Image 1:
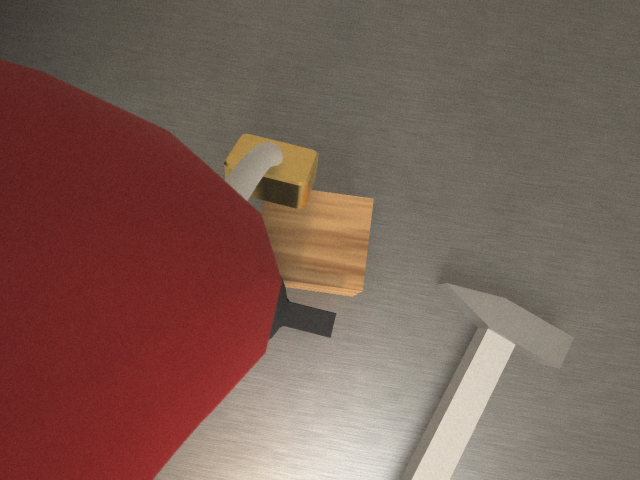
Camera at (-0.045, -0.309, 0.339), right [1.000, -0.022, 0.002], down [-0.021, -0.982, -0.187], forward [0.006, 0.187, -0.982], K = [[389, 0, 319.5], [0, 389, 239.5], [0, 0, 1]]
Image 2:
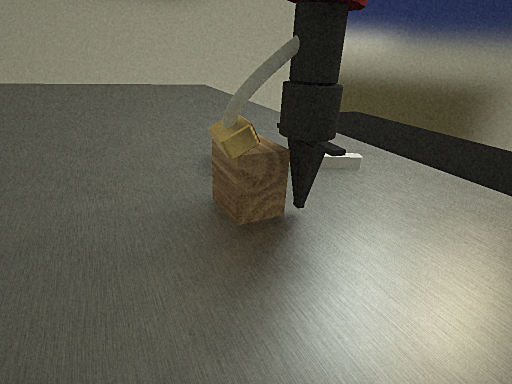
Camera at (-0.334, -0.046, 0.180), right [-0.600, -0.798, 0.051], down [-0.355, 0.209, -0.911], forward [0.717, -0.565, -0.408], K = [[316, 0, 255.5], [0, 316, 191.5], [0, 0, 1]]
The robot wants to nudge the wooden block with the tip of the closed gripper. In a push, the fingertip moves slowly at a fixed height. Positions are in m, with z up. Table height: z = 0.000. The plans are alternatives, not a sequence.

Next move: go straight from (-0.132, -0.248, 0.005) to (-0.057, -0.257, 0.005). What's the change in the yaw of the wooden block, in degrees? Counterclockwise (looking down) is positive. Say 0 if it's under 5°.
0

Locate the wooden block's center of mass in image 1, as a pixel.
(314, 246)

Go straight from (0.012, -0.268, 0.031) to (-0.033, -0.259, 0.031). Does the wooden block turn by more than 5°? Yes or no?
No

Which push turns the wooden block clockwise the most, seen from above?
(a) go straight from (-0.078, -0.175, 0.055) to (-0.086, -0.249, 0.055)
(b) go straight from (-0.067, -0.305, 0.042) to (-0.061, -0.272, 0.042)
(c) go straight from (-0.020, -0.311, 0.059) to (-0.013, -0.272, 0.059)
(b)
